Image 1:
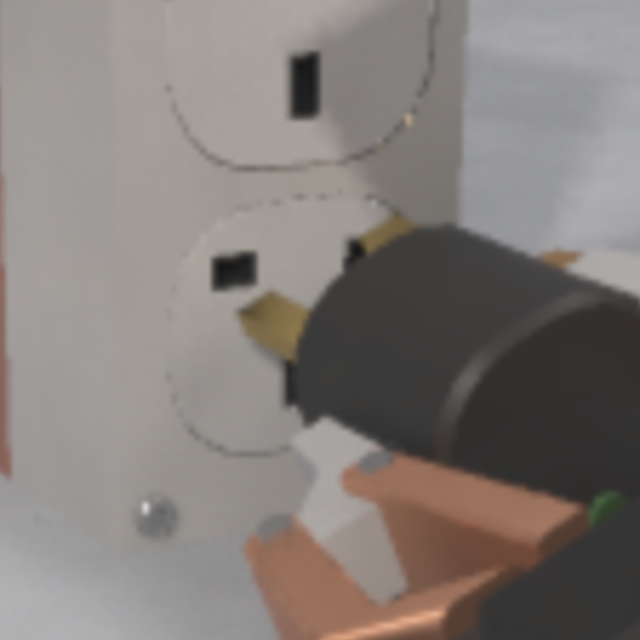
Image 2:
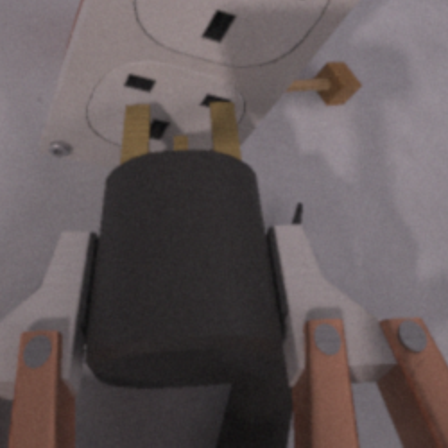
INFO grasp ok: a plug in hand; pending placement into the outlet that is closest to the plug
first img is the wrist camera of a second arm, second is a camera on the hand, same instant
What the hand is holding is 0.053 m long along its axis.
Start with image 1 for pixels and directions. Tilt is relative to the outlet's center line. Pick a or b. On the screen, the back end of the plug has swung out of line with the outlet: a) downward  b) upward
a
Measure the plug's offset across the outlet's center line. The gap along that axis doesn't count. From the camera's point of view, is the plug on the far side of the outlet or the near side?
The far side
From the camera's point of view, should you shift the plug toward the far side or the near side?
The near side
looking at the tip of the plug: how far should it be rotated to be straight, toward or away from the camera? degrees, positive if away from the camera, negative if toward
+3°
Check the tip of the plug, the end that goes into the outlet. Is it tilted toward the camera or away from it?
Toward the camera
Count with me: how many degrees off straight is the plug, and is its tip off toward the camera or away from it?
3 degrees, toward the camera.
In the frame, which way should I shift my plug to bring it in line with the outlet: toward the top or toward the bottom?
bottom
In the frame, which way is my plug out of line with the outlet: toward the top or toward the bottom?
top
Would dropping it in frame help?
Yes
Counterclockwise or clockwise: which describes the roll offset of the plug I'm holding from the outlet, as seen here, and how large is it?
Counterclockwise, 23°.
